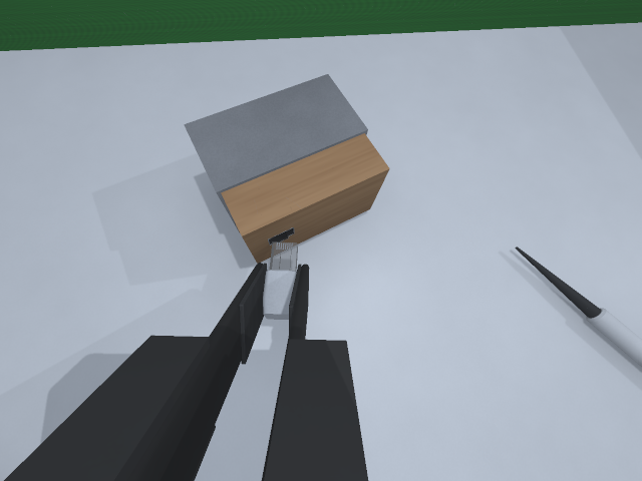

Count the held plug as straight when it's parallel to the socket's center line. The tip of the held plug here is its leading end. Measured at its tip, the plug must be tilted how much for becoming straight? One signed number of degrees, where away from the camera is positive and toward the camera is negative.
-11.6°
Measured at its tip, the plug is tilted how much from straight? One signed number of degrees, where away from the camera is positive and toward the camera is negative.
+11.6°
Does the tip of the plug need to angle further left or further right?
Further left
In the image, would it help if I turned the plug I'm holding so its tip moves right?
No
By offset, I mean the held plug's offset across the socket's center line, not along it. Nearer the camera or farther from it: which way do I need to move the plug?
Nearer the camera.
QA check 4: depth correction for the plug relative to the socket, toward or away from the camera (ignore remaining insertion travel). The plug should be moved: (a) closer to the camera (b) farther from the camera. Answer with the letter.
a
